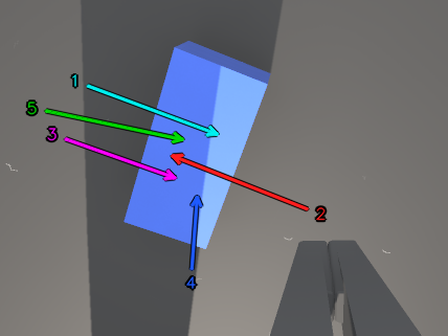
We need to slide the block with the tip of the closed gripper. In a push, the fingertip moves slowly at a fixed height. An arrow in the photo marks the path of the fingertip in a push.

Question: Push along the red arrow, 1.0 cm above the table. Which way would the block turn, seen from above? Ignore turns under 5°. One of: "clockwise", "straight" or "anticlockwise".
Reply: clockwise
